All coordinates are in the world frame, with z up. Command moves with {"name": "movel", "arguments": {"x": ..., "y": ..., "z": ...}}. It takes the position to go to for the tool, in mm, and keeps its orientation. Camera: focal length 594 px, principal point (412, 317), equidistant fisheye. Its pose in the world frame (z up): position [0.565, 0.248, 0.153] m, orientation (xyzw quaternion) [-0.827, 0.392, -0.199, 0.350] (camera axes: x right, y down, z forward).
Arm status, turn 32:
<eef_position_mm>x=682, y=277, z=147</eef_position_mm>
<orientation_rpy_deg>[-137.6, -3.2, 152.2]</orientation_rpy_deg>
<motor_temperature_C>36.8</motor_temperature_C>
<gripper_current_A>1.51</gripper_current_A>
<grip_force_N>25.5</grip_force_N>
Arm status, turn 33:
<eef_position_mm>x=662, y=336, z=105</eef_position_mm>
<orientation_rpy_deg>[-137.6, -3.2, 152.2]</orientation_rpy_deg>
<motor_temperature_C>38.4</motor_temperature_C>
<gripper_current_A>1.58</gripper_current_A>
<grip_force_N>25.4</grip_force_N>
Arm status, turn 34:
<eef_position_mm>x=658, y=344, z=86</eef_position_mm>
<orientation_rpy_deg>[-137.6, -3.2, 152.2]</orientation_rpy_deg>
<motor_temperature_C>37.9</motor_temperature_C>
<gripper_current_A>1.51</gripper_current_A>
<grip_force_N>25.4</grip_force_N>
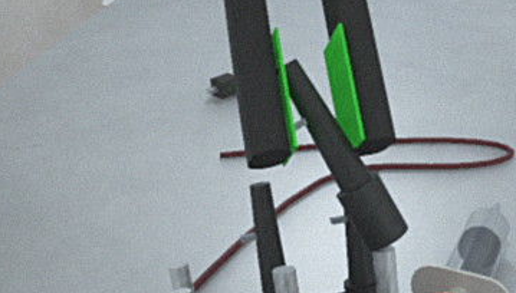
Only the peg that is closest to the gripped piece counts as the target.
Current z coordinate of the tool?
86 mm
